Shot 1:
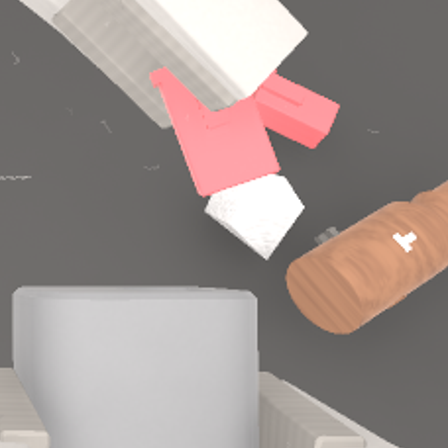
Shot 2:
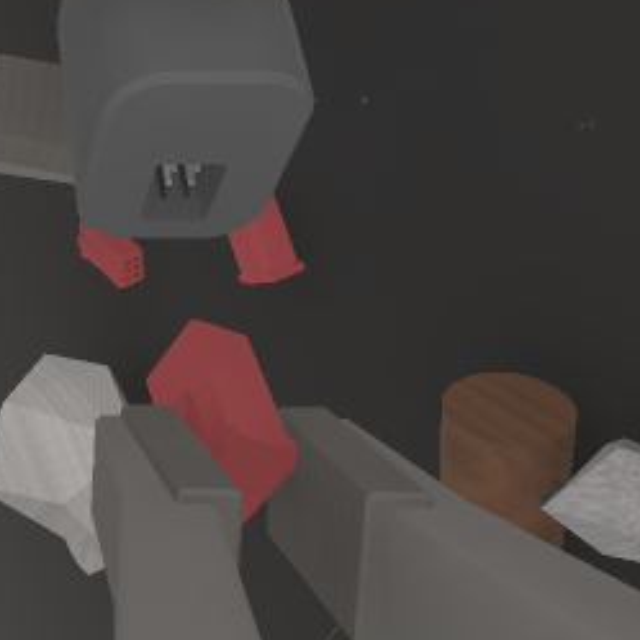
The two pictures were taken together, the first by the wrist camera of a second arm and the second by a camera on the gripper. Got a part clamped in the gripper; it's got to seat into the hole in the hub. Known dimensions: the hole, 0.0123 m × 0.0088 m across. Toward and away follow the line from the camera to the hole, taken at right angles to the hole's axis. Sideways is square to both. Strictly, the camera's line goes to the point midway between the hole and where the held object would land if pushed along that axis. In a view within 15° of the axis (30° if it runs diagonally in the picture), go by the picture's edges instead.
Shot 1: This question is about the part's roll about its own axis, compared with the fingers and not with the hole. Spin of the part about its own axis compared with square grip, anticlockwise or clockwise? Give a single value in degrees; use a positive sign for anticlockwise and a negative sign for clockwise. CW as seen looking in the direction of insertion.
-22
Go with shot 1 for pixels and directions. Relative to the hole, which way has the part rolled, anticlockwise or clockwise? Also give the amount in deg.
clockwise, 22 degrees
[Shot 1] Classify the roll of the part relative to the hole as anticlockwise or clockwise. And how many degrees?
clockwise, 22 degrees
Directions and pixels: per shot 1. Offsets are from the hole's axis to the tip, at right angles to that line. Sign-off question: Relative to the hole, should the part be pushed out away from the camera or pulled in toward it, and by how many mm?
In toward the camera, 7.8 mm
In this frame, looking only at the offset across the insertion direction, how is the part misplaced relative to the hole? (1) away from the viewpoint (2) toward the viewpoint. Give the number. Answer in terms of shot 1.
1
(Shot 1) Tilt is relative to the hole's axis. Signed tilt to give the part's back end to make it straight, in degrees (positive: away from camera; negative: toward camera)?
+8°
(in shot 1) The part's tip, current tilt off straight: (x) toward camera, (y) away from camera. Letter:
y
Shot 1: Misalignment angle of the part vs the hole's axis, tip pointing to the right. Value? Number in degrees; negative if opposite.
18
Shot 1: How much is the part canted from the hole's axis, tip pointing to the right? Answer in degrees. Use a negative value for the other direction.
18
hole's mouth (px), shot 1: [163, 289]
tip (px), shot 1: [238, 183]
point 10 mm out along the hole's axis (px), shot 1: [162, 225]
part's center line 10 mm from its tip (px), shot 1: [216, 124]
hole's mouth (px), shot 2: [181, 193]
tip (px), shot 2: [195, 358]
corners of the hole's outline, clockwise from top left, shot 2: [157, 164], [228, 164], [205, 220], [138, 220]
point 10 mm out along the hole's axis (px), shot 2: [193, 258]
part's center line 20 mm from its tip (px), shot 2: [235, 473]
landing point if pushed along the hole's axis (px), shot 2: [177, 250]
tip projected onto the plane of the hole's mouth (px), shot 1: [239, 288]
